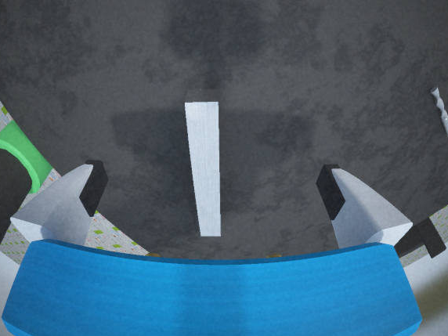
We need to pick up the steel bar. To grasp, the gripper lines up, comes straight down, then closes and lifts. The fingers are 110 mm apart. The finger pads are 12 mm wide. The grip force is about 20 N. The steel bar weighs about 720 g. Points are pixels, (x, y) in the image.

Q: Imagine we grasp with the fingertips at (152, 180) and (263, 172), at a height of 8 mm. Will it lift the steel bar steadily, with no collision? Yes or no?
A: Yes
